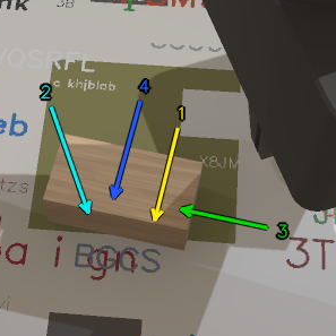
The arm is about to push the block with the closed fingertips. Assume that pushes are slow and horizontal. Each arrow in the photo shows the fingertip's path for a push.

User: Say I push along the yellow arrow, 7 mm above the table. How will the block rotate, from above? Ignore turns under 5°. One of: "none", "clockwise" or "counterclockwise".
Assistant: clockwise
